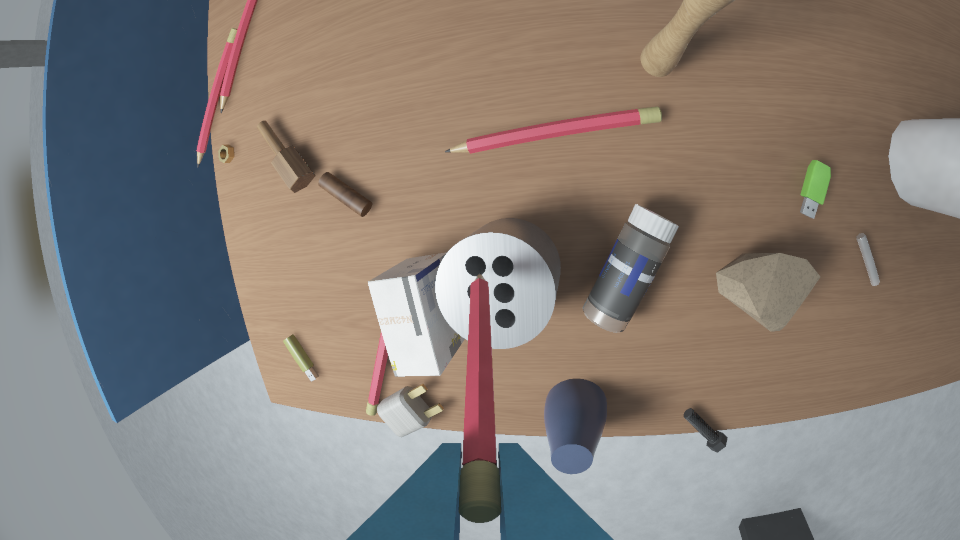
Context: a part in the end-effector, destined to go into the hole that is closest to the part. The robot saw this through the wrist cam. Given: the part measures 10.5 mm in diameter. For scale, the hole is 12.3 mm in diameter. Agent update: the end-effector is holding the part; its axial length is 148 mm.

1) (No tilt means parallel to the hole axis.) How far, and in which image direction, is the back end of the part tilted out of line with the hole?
14° to the right
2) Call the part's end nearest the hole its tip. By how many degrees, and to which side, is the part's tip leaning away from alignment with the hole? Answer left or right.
14 degrees, left
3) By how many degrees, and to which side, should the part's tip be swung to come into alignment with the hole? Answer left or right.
14 degrees, right
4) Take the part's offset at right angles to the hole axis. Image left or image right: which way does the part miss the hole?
Image right
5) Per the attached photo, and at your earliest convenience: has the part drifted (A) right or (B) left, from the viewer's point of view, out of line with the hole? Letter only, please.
A
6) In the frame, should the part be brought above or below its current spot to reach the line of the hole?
Above
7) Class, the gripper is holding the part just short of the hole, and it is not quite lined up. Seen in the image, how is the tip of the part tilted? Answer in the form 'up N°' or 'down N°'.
up 7°
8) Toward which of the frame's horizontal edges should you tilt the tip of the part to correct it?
Toward the bottom edge
